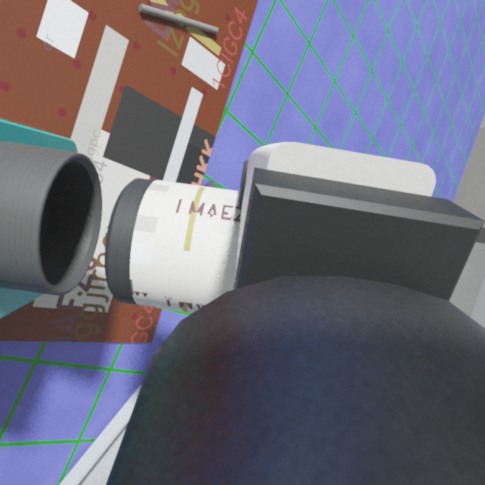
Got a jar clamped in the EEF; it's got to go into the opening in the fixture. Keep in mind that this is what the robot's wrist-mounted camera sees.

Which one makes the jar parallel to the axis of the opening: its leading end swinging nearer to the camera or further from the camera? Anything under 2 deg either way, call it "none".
Nearer
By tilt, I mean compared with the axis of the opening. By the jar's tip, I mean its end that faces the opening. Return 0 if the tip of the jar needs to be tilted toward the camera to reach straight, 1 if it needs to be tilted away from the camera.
0
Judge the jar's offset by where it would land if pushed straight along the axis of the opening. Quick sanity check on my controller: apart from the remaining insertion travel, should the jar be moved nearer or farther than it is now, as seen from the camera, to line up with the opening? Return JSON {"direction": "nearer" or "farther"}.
{"direction": "farther"}
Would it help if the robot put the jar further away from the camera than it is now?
Yes
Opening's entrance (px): [75, 225]
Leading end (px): [127, 239]
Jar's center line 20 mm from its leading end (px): [181, 246]
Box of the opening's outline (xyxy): [43, 162, 99, 286]
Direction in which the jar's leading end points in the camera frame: [-0.99, -0.14, 0.01]
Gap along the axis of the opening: 21 mm
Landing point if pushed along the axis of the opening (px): [69, 230]
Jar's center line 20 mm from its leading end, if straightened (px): [181, 247]
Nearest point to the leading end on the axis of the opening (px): [131, 233]
